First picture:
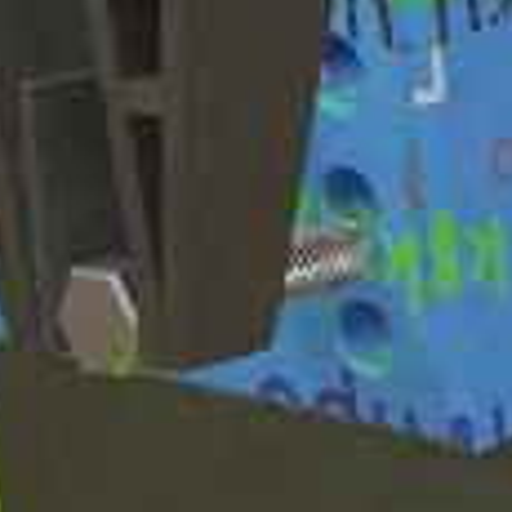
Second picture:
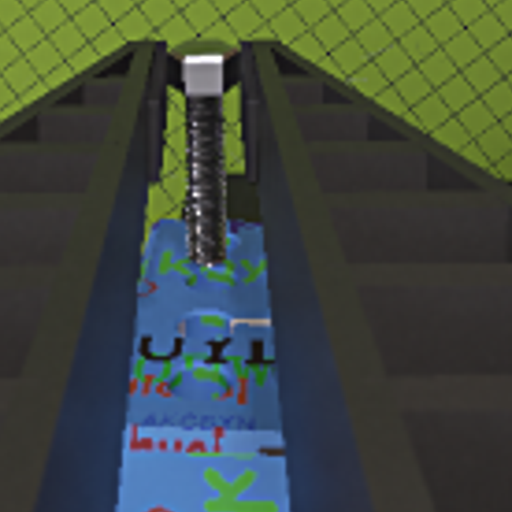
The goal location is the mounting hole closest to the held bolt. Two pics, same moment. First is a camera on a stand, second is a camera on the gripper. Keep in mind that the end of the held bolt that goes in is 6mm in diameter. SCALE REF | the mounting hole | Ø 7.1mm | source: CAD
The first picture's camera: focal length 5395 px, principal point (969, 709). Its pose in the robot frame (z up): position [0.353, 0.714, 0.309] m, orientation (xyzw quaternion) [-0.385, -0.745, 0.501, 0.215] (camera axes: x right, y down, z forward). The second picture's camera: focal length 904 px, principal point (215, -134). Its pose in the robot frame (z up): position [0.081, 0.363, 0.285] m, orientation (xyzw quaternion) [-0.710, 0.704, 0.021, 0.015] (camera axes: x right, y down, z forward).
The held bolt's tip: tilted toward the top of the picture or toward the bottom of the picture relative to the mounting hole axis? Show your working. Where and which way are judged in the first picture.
Tip at (346, 249)
30 mm back along its center line: (113, 317)
If it were straight, that would be at (111, 350)
The difference has a component of 29.8 px toward the top of the picture
At about 11.41 px/mm, that's 29.8 / 11.41 = 2.6 mm
Its back end leans asin(2.6 / 30) = 5° that way, so its tip points toward the bottom of the picture
So: Down
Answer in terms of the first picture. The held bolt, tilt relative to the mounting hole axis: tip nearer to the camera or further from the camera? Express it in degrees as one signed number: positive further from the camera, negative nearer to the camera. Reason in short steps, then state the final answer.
If it were straight, the held bolt would be seen about 49° from end-on
It's seen about 45° from end-on
Its back end leans 49 - 45 = 4° nearer to the camera, so its tip points further from the camera
So: +4
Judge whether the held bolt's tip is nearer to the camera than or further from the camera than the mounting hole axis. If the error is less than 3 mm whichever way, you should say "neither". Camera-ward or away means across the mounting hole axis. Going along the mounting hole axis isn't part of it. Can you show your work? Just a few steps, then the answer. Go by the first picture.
The first picture: tip at (346, 249), mounting hole at (349, 207)
The second picture: tip at (207, 256), mounting hole at (211, 278)
Let g be the gap along the axis, d the offset away from the first picture's camera, and s the offset downward in the first picture
s ≈ 3.5 mm
In the first picture it looks 1.8 mm out along the axis: 0.75 g + 0.66 d = 1.8
In the second picture it looks -0.6 mm across the axis (right is positive): 0.93 d - 0.37 s = -0.6
Solving: g = 1.7 mm, d = 0.7 mm
So: neither
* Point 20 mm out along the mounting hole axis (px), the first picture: (195, 271)
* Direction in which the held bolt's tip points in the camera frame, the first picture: [0.60, -0.26, 0.76]
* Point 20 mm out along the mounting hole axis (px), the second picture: (212, 142)
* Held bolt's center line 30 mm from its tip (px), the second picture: (203, 63)
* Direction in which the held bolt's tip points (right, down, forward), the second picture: [0.02, 0.99, 0.11]
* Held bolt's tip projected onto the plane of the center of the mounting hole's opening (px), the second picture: (207, 267)
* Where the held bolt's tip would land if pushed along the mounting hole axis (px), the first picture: (359, 244)
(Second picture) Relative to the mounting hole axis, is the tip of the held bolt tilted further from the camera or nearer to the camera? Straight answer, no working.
Further
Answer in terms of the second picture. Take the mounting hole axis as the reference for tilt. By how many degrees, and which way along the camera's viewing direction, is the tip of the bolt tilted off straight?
6° away from the camera
